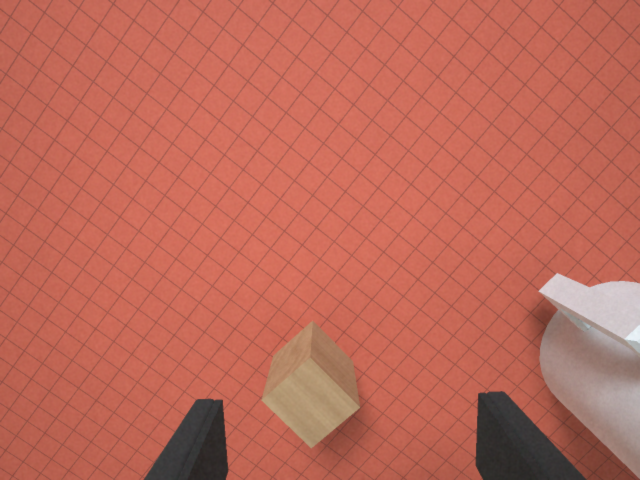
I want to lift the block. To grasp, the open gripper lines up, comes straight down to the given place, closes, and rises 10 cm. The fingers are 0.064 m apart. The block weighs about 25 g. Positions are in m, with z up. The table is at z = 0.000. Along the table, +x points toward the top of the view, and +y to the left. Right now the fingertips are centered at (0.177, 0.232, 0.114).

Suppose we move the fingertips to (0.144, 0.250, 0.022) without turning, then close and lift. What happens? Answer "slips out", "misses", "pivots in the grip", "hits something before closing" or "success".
success

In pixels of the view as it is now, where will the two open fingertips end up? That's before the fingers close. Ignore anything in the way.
(236, 374) and (364, 371)

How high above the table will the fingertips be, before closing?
0.022 m
